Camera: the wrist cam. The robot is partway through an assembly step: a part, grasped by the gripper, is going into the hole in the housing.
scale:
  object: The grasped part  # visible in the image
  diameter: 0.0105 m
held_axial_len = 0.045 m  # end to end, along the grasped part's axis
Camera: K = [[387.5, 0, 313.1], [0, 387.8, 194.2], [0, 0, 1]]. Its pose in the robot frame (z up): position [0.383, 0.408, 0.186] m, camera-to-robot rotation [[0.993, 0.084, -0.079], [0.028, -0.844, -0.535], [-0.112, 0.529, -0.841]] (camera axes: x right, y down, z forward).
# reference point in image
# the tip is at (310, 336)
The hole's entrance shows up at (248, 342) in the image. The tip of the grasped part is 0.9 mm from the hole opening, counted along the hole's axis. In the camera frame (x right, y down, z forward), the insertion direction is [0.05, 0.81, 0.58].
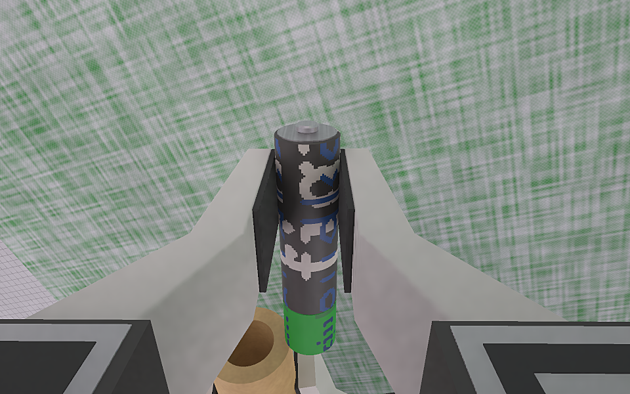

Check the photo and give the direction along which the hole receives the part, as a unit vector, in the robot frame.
[0.07, -1.00, -0.07]
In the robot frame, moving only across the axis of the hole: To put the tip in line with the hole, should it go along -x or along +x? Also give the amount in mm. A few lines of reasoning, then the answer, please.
Move right ≈ -12.9 mm, along [0.94, 0.09, -0.32]
Move farther from the camera ≈ 2.6 mm, along [-0.33, 0.04, -0.94]
x: -12.9 × 0.94 + 2.6 × -0.33 = -13.0 mm
Answer: -x, 13.0 mm
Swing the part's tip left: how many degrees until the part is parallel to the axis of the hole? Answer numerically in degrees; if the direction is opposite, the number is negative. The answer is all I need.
-4
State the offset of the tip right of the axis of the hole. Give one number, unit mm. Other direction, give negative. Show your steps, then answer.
Tip at (310, 336), hole at (248, 342)
Gap along the axis ≈ 0.9 mm
Pushed straight in, it lands at (310, 338)
Its miss has a component of 62.2 px right
Scale that way ≈ 4.83 px/mm
Offset = 62.2 / 4.83 = 12.9 mm
Answer: 12.9
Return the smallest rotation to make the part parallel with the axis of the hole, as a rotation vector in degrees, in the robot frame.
[9, 1, 2]
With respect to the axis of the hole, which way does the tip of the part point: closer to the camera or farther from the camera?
Closer
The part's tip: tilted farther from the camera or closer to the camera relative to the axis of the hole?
Closer
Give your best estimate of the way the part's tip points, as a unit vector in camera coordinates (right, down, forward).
[0.01, 0.89, 0.45]
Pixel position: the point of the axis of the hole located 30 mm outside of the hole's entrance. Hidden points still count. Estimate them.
(220, 234)
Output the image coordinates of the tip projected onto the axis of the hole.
(247, 339)
